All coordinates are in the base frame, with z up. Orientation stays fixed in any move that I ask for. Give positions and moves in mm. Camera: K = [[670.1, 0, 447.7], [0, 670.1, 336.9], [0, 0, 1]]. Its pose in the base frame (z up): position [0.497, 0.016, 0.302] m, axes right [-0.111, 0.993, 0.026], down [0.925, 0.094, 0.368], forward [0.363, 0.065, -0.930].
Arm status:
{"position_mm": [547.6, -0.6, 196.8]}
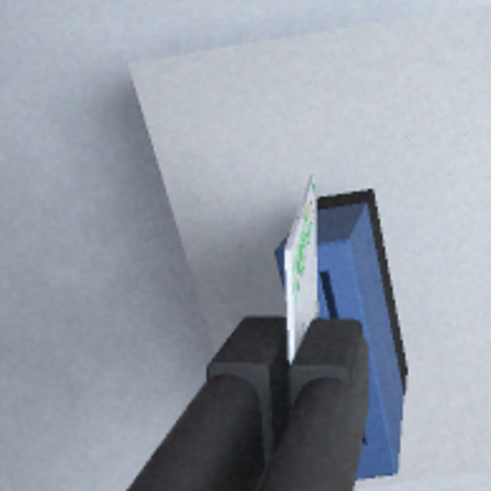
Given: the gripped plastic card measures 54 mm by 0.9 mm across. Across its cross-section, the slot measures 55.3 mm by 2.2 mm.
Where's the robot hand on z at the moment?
196.8 mm
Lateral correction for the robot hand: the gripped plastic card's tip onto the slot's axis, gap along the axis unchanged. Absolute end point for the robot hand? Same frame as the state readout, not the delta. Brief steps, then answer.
Now at [547.6, -0.6, 196.8]
Move by [26.3, 8.7, 0.0]
x: 547.6 + 26.3 = 573.9
y: -0.6 + 8.7 = 8.1
z: 196.8 + 0.0 = 196.8
Answer: [573.9, 8.1, 196.8]
